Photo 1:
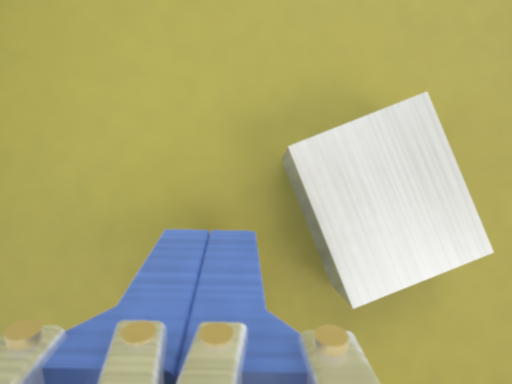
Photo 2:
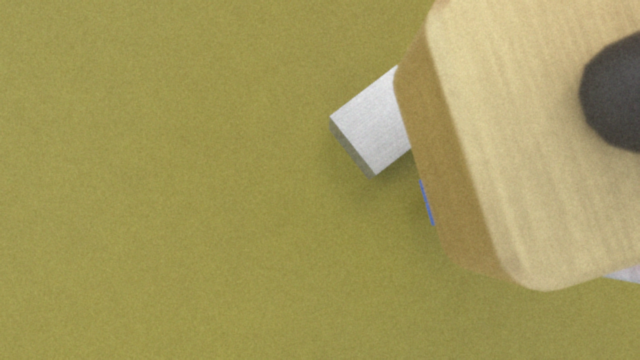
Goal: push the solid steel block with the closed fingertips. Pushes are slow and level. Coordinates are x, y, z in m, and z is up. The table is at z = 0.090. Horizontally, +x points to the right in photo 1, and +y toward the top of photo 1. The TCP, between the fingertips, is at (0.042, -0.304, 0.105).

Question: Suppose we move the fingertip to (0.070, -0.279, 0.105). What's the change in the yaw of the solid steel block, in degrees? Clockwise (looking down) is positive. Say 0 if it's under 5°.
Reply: 21

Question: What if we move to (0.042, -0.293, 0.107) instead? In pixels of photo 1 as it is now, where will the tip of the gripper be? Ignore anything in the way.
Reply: (209, 222)
